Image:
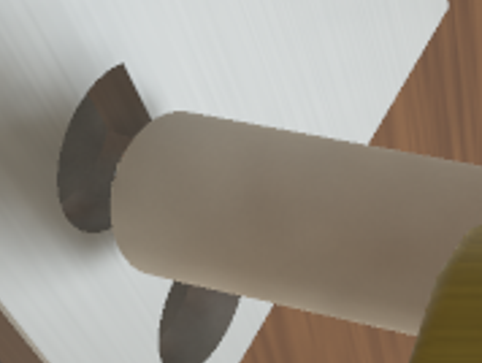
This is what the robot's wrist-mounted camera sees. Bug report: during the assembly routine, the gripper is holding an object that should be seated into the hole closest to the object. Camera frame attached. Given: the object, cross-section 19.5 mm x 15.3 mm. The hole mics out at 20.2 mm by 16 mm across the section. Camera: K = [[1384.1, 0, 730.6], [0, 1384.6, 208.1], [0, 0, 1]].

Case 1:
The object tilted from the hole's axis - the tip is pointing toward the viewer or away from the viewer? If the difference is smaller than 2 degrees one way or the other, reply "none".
away
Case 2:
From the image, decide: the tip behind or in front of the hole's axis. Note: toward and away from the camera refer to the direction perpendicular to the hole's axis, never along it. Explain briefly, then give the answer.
Tip at (165, 192), hole at (117, 146)
Gap along the axis ≈ 3.3 mm
Pushed straight in, it lands at (140, 184)
Its miss has a component of 34.3 px away from the viewer
Scale that way ≈ 4.77 px/mm
Offset = 34.3 / 4.77 = 7.2 mm
Answer: behind
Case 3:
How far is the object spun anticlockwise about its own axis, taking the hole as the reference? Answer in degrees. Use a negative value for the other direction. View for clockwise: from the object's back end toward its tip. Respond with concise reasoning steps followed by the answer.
Across its tip, its midline runs from (159, 120) to (172, 261)
Matched to the hole, that would run from (129, 145) to (199, 235)
So it's rolled about 35° clockwise
Answer: -35
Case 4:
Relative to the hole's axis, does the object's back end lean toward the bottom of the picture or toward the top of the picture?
up
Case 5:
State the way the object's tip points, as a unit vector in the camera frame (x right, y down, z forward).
[-0.94, -0.17, 0.29]
